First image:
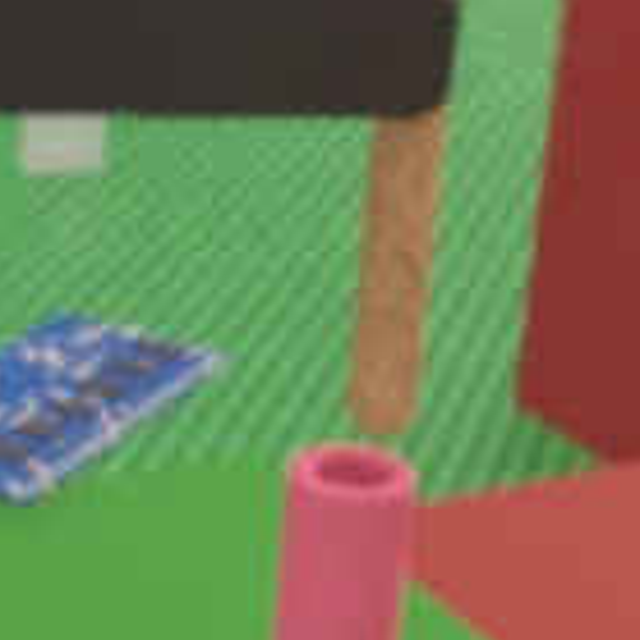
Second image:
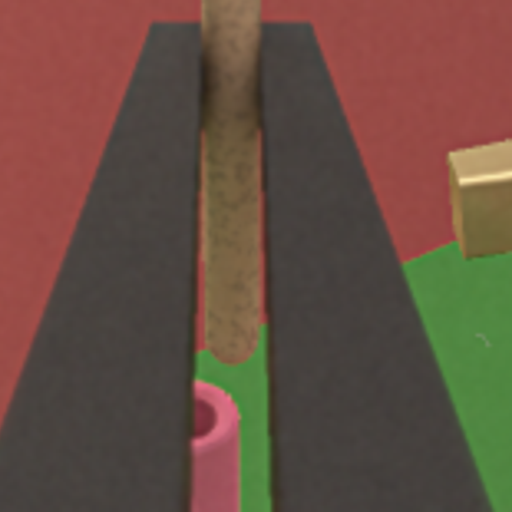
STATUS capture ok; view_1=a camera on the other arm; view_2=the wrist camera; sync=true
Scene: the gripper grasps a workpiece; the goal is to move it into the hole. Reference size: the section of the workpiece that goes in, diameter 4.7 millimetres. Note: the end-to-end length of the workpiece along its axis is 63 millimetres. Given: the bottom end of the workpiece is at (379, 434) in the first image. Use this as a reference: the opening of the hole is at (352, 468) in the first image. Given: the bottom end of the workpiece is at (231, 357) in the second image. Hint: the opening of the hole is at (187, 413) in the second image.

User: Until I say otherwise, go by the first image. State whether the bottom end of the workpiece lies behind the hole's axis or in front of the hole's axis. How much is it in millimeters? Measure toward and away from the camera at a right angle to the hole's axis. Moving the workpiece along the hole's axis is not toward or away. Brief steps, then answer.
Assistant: The first image: tip at (379, 434), hole at (352, 468)
The second image: tip at (231, 357), hole at (187, 413)
Let g be the gap along the axis, d the offset away from the first image's camera, and s the offset to the right in the first image
s ≈ 1.6 mm
In the first image it looks 2.5 mm out along the axis: 0.91 g + 0.41 d = 2.5
In the second image it looks 3.9 mm across the axis (right is positive): -1.0 d + 0.03 s = 3.9
Solving: g = 4.5 mm, d = -3.9 mm
Final answer: 3.9 mm in front

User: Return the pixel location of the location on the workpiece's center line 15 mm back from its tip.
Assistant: (399, 226)

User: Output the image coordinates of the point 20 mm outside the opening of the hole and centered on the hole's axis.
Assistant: (378, 199)

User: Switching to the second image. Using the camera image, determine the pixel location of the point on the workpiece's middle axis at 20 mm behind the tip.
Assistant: (231, 159)

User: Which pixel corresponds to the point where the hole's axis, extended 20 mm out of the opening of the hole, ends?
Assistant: (185, 216)

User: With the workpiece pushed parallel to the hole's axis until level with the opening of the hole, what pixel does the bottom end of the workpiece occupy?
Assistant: (231, 400)

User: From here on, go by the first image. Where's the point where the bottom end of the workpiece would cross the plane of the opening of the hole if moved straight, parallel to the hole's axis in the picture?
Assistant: (372, 494)

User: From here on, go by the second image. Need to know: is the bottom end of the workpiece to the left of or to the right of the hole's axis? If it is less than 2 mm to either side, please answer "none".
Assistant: right
